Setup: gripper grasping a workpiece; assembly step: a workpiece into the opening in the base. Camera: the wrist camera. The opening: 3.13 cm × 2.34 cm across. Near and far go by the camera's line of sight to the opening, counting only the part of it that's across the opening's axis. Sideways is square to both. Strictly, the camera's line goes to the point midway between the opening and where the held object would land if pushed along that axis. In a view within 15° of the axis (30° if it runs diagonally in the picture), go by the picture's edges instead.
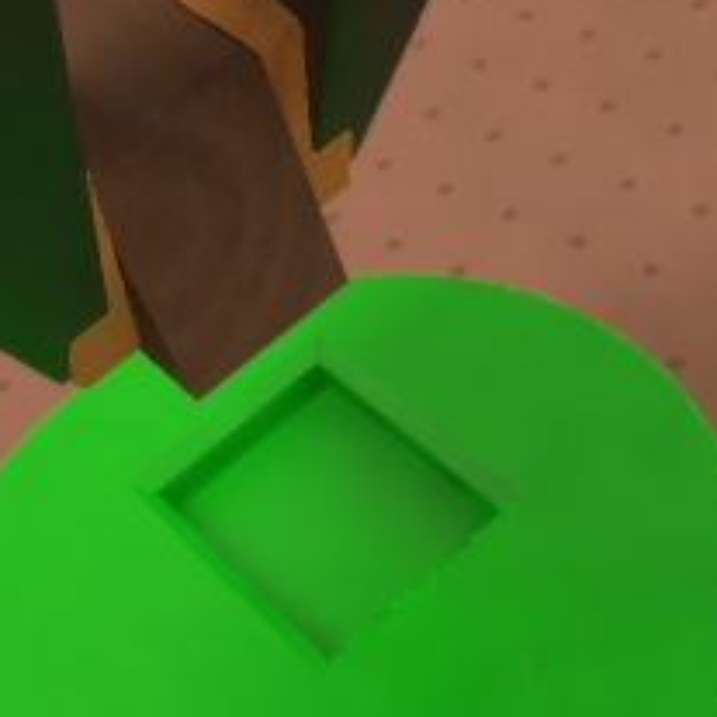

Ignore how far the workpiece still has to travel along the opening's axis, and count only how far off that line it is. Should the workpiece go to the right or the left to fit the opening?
It should go to the right.
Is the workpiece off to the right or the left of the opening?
It's off to the left.
